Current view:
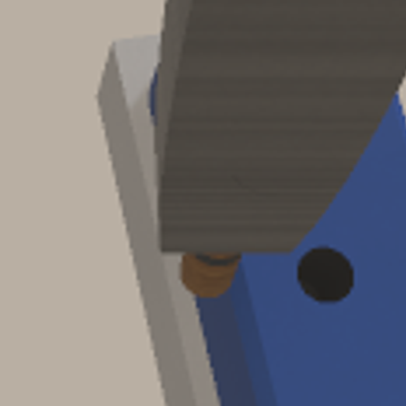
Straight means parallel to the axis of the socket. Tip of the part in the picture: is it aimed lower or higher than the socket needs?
lower
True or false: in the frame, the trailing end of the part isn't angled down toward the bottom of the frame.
True
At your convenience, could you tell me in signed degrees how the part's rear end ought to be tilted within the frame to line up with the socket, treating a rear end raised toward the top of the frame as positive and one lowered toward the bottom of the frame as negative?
-8°
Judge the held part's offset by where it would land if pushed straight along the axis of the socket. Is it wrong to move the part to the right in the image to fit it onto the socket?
No
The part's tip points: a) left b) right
b
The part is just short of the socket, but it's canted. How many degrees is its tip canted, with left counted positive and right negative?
-3°
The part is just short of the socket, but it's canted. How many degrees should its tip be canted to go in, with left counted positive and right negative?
+3°
